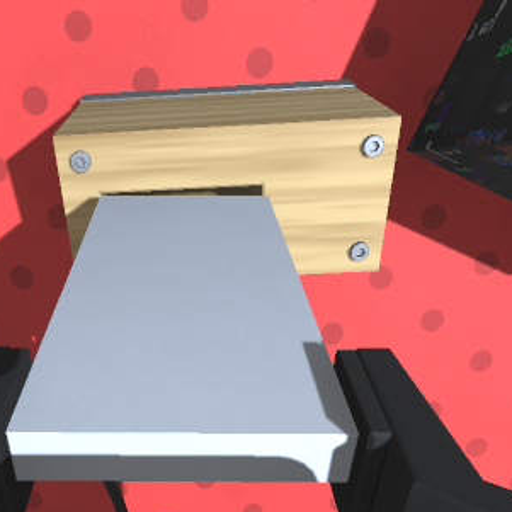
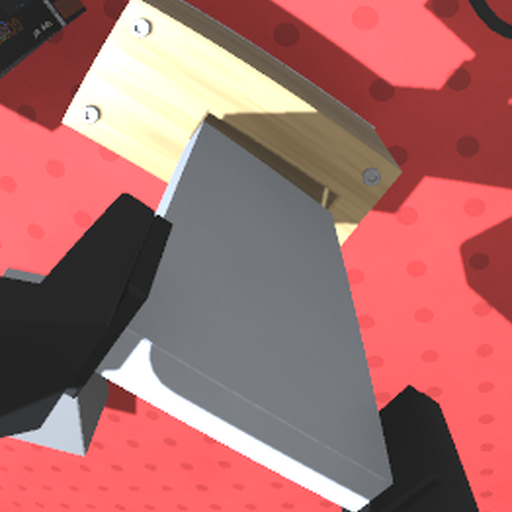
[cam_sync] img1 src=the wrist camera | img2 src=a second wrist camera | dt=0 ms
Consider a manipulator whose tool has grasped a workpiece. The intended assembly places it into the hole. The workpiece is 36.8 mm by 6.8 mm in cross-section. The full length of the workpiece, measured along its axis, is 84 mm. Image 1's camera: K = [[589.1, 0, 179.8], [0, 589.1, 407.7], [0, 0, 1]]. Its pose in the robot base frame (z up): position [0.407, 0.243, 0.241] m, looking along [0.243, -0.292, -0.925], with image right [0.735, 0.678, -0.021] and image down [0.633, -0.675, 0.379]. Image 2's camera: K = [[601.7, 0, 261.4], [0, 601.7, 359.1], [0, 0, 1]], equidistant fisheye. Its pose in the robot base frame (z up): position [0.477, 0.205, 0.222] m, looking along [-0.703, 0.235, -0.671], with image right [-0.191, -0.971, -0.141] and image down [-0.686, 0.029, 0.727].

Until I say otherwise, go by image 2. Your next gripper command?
Turn the workpiece 3° counterclockwise, as seen from its tail end. Move the workpiece 0.001 m right and 0.001 m to the near side. Then push it straight in.
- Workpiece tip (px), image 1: (184, 211)
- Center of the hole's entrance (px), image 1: (181, 206)
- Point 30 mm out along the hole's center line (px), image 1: (180, 254)
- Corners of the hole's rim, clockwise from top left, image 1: (99, 194), (262, 185), (261, 218), (103, 226)
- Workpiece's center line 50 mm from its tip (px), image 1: (183, 312)
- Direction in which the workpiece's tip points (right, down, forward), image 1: [0.01, -0.59, 0.81]
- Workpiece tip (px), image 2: (261, 178)
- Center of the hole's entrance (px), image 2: (266, 167)
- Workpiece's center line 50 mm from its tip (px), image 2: (257, 281)
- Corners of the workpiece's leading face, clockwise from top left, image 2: (204, 120), (331, 212), (313, 233), (186, 144)
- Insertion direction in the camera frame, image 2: [0.01, -0.59, 0.81]
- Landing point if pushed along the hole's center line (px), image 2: (261, 169)
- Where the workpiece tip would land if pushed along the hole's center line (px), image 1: (184, 201)
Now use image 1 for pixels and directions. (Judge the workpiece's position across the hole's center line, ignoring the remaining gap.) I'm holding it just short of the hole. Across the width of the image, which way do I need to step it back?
To the left.
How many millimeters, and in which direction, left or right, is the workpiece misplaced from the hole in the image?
1 mm, right
